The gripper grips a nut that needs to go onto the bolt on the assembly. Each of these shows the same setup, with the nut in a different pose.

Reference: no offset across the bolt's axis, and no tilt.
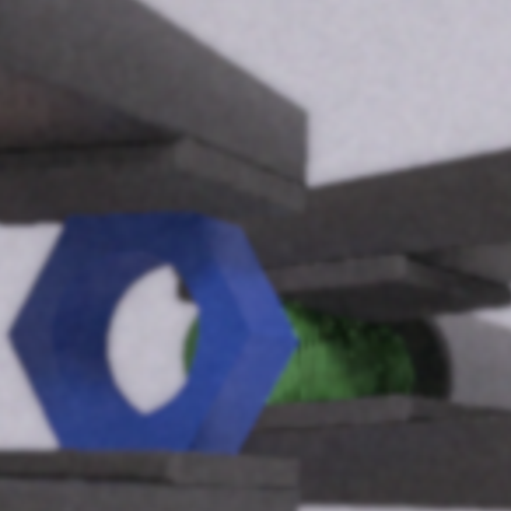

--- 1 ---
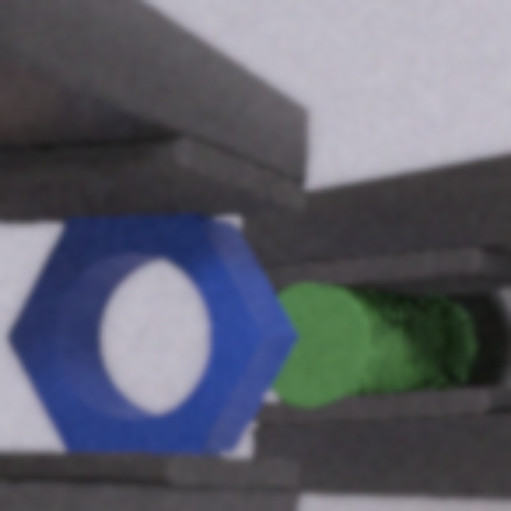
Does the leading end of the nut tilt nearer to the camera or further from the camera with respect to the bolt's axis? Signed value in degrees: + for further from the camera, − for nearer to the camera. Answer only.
5.6
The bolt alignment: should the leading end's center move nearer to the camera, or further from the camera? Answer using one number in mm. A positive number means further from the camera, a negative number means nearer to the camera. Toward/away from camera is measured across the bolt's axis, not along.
-5.4
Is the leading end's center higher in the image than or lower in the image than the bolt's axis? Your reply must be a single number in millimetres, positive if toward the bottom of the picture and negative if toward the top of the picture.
-0.4
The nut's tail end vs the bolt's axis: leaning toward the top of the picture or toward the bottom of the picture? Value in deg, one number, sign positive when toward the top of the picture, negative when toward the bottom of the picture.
0.0
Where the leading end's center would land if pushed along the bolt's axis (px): (245,339)

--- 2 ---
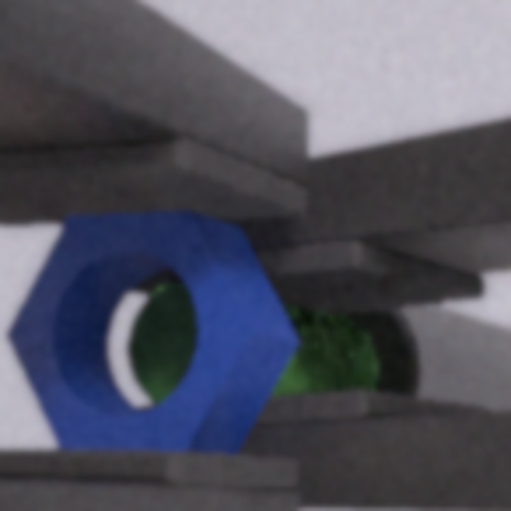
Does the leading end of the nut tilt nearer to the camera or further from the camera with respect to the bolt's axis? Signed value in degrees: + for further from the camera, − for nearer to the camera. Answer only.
-0.3
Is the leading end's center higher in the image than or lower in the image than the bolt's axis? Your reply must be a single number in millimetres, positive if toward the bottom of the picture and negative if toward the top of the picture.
-0.1
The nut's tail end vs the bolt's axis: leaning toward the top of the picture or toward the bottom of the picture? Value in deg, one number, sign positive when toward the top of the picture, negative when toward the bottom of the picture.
0.3
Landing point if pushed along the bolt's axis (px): (184,345)

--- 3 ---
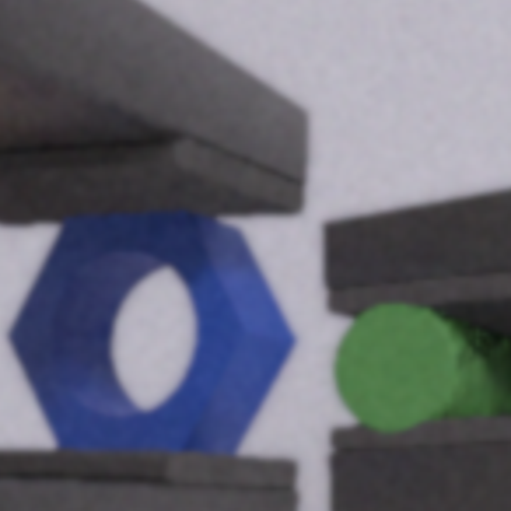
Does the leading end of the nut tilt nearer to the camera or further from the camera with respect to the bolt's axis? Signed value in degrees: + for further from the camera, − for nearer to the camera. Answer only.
-2.6
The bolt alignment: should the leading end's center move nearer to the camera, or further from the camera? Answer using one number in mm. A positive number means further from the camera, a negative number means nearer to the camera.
-11.8
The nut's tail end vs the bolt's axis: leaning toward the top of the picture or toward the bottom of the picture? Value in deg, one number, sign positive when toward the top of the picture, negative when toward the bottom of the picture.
-0.5
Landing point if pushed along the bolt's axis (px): (245,355)

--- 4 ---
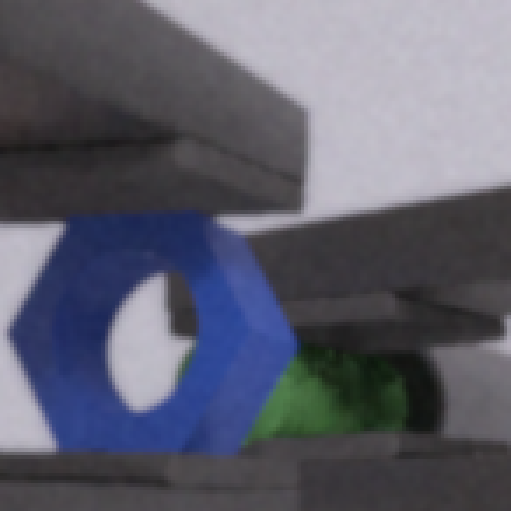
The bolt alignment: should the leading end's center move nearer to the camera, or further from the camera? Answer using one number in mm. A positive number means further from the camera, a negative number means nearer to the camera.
0.9
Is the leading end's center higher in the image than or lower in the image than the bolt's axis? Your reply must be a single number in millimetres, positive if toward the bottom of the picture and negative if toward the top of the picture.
-2.4
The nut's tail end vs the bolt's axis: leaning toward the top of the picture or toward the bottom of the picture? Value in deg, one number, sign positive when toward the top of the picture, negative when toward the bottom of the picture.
3.1
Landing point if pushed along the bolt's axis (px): (243,358)

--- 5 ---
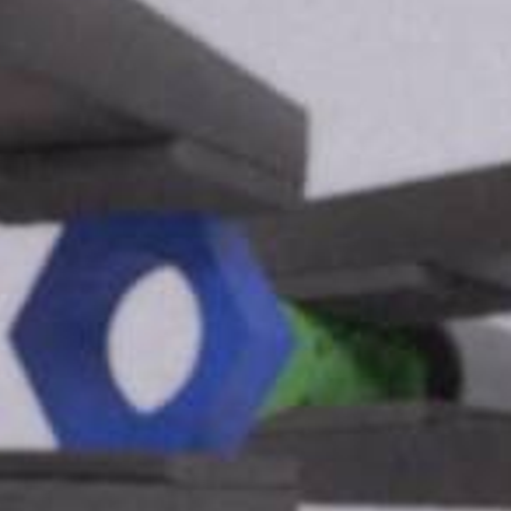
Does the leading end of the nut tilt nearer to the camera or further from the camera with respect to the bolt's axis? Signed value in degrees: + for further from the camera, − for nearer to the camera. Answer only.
0.0
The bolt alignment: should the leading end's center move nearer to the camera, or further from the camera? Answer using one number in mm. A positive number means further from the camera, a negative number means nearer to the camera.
0.4
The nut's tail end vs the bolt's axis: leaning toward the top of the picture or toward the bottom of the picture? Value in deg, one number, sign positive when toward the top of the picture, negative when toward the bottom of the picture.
0.3
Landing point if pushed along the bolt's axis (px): (261,358)

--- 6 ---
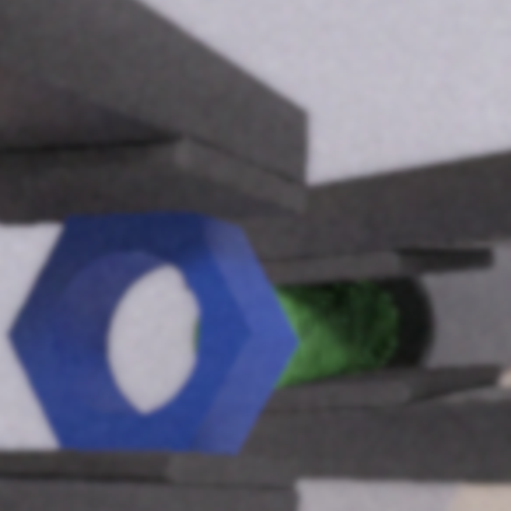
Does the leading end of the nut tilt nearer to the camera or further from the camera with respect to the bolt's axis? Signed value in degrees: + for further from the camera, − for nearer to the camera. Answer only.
-1.3
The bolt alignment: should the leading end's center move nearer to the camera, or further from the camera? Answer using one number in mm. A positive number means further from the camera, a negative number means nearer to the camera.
3.6
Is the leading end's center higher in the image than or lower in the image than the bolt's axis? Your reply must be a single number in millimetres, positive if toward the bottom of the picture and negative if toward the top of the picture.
-0.5
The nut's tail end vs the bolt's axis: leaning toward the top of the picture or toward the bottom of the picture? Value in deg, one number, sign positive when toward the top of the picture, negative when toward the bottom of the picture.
7.6
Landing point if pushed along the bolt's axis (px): (283,329)

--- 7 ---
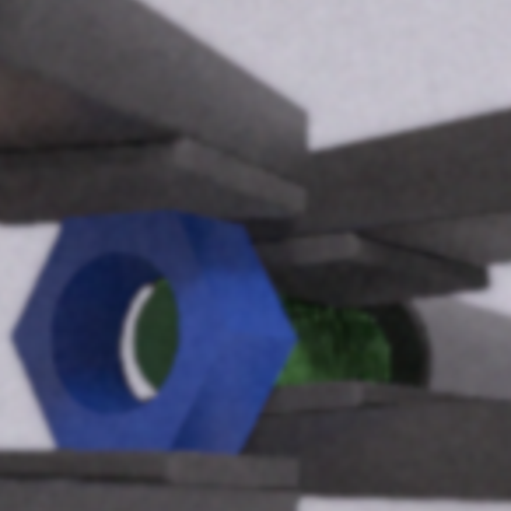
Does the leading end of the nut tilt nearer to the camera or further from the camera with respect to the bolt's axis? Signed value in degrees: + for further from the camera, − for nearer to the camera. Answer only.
-7.2
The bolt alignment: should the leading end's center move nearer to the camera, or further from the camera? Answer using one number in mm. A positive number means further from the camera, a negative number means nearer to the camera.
1.8
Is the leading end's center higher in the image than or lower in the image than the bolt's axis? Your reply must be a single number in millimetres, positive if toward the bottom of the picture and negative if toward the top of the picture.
0.4
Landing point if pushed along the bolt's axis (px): (206,346)
